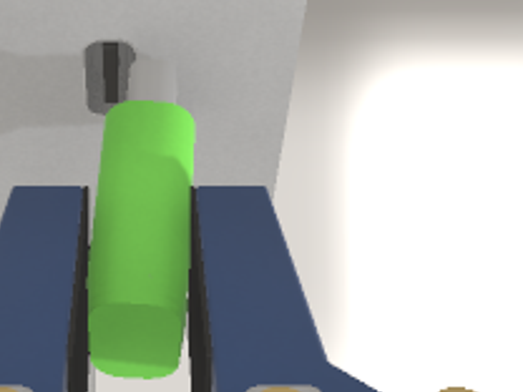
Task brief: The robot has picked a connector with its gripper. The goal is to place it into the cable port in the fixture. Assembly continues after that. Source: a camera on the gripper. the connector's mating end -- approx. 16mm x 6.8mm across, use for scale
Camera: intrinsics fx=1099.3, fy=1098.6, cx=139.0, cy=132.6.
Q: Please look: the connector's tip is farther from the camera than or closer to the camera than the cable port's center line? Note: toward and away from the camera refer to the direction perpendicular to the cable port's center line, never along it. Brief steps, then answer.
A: Leading end at [153, 96], cable port at [110, 79]
Gap along the axis ≈ 1.8 mm
Pushed straight in, it lands at [153, 87]
Its miss has a component of 7.6 px farther from the camera
Scale that way ≈ 4.46 px/mm
Offset = 7.6 / 4.46 = 1.7 mm
=> Farther
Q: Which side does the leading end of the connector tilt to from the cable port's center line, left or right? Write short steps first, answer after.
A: Leading end at [153, 96]
30 mm back along its center line: [140, 267]
If it were straight, that would be at [155, 275]
The difference has a component of 14.9 px left
At about 7.79 px/mm, that's 14.9 / 7.79 = 1.9 mm
Its tail end leans asin(1.9 / 30) = 4° that way, so its leading end points right
=> Right
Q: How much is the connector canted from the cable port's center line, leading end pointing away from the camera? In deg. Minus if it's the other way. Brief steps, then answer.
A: Leading end at [153, 96]
30 mm back along its center line: [140, 267]
If it were straight, that would be at [155, 275]
The difference has a component of 7.3 px closer to the camera
At about 4.04 px/mm, that's 7.3 / 4.04 = 1.8 mm
Its tail end leans asin(1.8 / 30) = 3° that way, so its leading end points farther from the camera
=> +3
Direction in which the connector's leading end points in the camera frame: [0.06, -0.75, 0.66]
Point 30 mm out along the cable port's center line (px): [106, 255]
